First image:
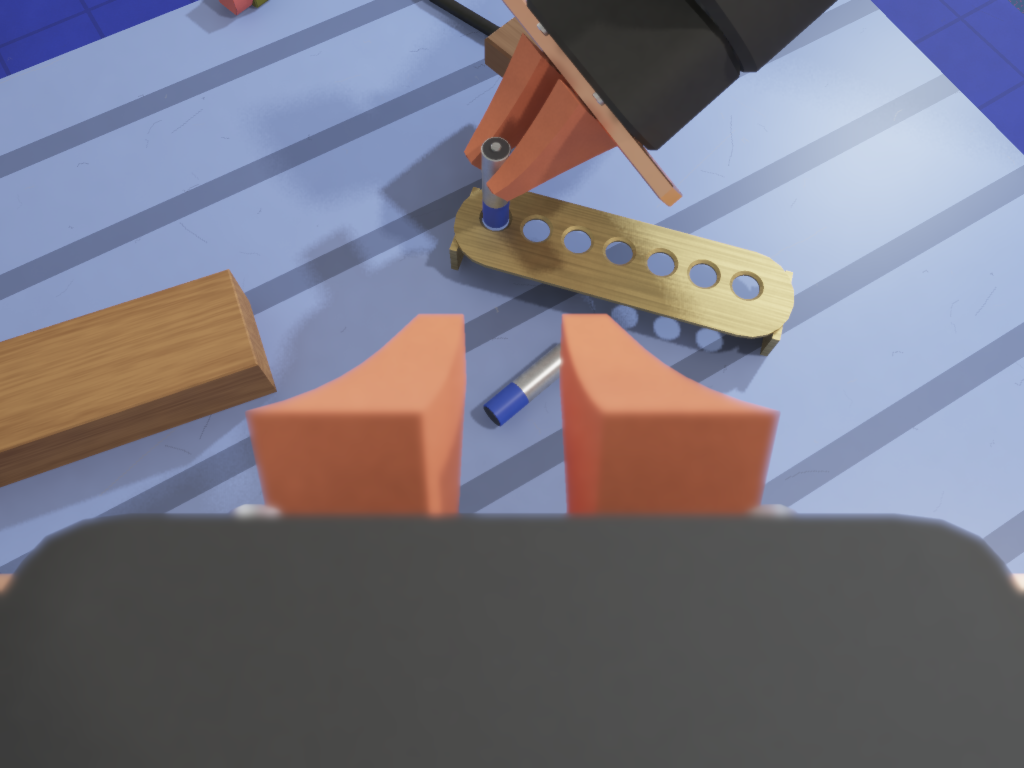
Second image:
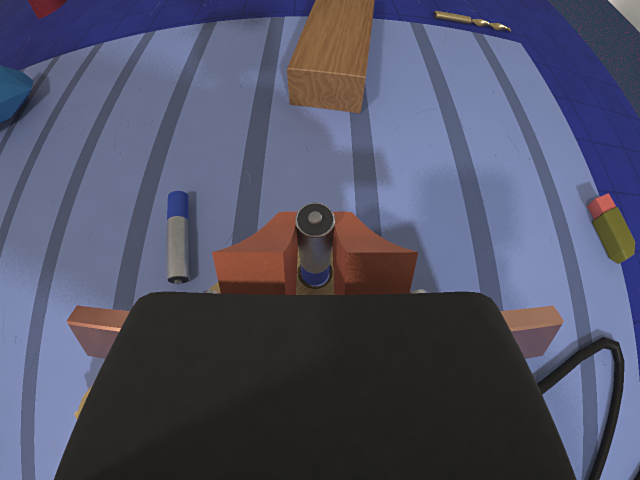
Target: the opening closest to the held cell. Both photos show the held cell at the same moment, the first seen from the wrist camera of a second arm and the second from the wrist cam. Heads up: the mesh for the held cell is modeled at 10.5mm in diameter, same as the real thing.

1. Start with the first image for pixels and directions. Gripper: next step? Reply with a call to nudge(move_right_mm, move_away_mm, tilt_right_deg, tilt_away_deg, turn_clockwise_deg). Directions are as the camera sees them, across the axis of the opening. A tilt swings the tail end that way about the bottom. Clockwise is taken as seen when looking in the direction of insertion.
nudge(0.0, 0.0, 0, 0, 0)
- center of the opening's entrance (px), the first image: [495, 217]
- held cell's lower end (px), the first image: [495, 217]
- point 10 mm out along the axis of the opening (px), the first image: [495, 203]
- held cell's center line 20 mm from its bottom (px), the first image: [495, 188]
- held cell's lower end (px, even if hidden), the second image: [315, 272]
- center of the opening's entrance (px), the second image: [315, 272]
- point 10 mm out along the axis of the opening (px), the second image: [315, 263]
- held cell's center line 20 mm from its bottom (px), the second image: [315, 252]
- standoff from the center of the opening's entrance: 0.2 mm
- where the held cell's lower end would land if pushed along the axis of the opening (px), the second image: [315, 272]
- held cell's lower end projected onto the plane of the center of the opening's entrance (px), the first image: [495, 217]
